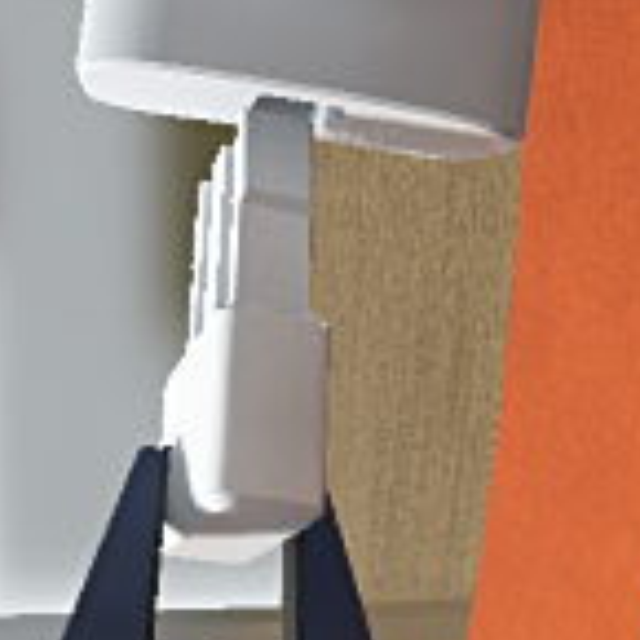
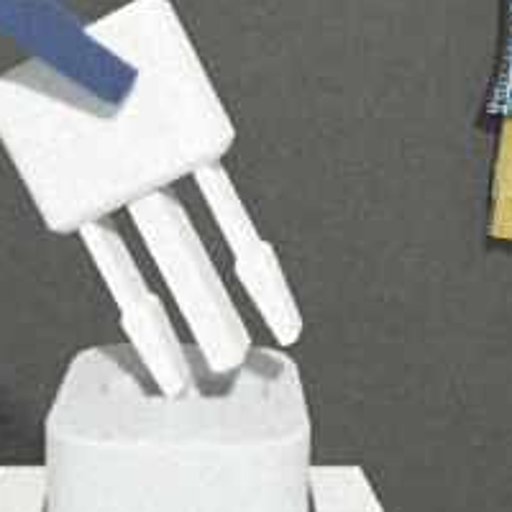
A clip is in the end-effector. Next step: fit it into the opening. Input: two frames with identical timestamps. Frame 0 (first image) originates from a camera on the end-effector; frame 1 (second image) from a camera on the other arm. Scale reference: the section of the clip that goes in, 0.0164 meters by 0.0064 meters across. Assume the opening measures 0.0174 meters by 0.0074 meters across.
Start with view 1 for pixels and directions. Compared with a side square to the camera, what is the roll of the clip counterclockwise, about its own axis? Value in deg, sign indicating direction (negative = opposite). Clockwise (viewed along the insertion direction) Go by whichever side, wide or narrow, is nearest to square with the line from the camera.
-16
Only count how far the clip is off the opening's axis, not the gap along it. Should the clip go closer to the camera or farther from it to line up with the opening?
Closer
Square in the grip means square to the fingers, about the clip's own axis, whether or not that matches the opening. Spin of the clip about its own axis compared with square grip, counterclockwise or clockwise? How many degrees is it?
clockwise, 9°
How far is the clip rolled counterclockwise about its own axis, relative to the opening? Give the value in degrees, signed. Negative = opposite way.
-9
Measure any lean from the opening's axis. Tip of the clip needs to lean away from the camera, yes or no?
No
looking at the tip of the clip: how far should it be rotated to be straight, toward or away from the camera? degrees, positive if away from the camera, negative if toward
-28°
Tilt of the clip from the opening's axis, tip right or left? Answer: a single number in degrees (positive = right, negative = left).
-5
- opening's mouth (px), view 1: (291,115)
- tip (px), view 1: (253,156)
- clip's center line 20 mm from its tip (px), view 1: (243,352)
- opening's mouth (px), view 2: (185,387)
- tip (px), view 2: (235,359)
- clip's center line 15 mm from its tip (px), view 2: (168,230)
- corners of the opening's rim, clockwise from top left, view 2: (106,376), (267,379), (269,399), (100,396)
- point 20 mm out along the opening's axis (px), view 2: (187,198)
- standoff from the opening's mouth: 0.4 cm
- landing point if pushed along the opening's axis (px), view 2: (234,394)
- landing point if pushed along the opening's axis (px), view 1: (258,118)
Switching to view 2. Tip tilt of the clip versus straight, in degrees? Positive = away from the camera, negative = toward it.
-3°
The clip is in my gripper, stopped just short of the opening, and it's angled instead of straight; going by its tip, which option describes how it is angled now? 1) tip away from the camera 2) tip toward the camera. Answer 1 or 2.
2
